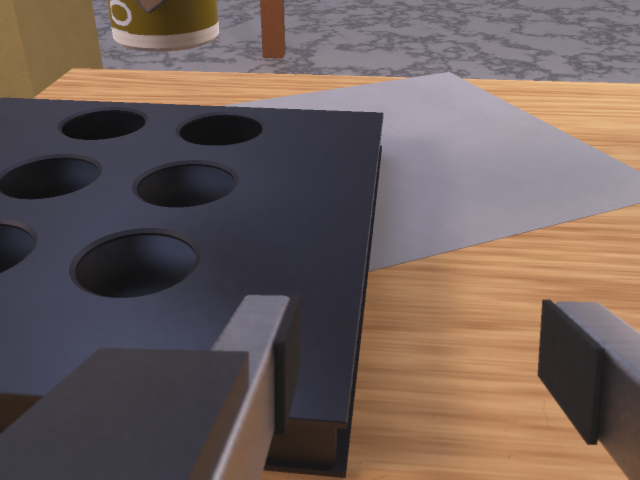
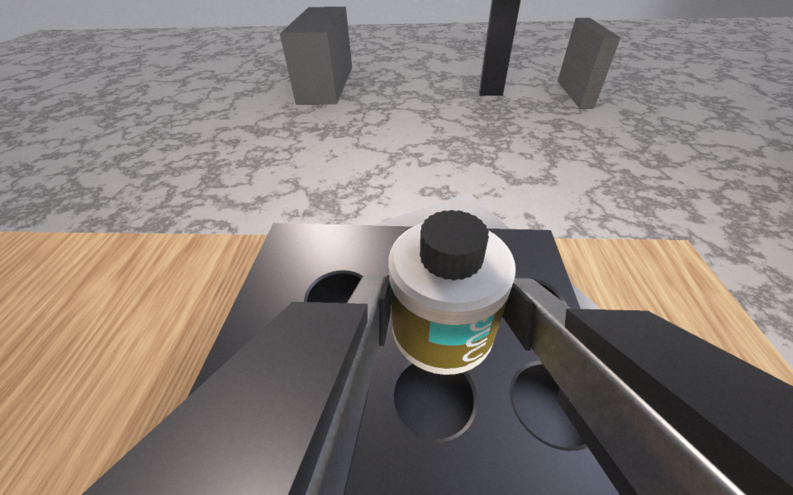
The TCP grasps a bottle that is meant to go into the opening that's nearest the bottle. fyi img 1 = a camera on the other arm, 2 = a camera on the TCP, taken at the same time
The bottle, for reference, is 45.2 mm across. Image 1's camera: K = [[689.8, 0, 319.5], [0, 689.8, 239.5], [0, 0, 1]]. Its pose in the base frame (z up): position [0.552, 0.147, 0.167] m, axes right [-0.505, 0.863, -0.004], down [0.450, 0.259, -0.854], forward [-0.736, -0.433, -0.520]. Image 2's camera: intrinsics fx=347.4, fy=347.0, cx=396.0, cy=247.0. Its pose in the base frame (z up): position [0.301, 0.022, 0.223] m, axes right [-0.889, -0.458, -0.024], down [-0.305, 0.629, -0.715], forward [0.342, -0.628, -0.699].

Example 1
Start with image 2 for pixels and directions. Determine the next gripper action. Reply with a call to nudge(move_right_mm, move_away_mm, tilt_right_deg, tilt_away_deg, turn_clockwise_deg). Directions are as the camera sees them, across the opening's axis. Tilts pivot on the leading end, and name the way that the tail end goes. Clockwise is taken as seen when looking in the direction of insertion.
nudge(-0.3, -1.0, 0, 0, 0)
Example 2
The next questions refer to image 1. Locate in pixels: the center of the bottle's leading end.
(167, 38)
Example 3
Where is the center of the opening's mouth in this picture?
(185, 182)
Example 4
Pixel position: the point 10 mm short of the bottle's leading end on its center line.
(164, 14)
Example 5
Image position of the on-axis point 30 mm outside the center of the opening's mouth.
(179, 124)
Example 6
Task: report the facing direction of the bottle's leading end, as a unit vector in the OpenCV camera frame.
[0.00, 0.85, 0.52]
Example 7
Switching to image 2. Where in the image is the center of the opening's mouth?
(433, 394)
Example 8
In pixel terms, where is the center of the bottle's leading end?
(442, 328)
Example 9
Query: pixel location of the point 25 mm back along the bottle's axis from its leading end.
(446, 294)
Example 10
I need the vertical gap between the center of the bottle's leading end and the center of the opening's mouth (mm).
69
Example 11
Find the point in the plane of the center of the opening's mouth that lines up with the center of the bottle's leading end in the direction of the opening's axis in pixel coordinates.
(434, 393)
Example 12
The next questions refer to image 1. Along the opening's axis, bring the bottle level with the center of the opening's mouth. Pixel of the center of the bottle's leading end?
(184, 181)
